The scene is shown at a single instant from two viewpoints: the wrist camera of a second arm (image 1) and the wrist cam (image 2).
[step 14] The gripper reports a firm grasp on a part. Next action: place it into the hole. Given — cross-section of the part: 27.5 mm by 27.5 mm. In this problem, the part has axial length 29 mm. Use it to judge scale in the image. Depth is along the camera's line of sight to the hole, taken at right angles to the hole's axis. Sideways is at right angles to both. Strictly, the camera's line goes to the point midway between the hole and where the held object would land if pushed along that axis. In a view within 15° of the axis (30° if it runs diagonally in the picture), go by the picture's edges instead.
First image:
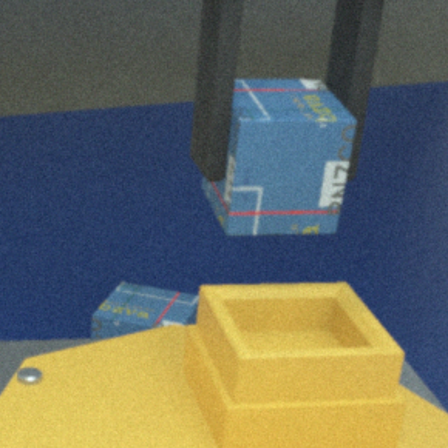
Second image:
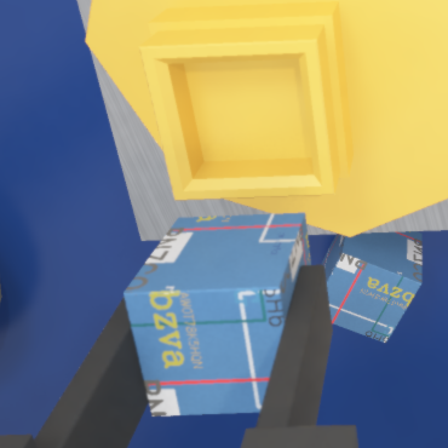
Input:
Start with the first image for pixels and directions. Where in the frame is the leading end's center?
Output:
[266, 210]

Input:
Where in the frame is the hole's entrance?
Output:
[297, 316]

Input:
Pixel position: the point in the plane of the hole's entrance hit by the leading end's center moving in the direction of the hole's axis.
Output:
[259, 269]

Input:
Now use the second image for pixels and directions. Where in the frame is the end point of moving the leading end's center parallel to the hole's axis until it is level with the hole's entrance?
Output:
[266, 228]

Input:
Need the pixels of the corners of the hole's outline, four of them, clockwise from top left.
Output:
[164, 67], [297, 61], [312, 179], [189, 183]

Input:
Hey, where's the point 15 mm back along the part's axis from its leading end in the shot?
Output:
[232, 309]

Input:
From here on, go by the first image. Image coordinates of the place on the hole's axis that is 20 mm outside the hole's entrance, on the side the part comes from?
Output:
[308, 238]

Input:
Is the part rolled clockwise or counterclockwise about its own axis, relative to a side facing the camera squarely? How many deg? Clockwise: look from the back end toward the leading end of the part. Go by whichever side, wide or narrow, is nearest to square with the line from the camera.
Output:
19° counterclockwise

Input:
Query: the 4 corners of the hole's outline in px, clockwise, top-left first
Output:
[223, 292], [335, 290], [377, 342], [254, 346]

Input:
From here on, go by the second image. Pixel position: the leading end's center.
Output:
[250, 269]

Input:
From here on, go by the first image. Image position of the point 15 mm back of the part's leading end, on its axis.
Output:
[274, 154]

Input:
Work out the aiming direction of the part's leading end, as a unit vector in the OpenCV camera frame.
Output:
[-0.06, 0.82, 0.57]

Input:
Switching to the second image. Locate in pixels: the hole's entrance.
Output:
[241, 125]

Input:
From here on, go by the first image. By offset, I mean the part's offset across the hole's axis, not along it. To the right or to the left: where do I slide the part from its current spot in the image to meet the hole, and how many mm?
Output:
To the right, 11 mm

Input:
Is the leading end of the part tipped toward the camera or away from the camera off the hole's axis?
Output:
Away

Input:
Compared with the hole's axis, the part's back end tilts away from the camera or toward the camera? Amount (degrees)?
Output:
5° toward

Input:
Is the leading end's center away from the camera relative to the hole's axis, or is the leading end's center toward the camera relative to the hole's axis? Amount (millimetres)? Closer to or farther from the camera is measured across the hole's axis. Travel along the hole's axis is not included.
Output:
26 mm away
